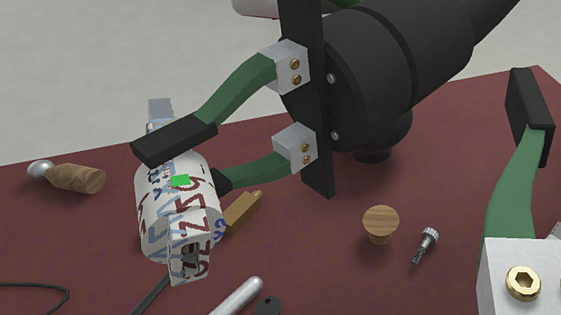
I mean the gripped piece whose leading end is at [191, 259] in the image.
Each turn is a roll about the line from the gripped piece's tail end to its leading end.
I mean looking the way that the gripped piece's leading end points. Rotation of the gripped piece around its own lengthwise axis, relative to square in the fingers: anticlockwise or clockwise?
Anticlockwise
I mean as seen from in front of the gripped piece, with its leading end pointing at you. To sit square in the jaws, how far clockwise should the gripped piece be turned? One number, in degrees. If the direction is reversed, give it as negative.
-14.0
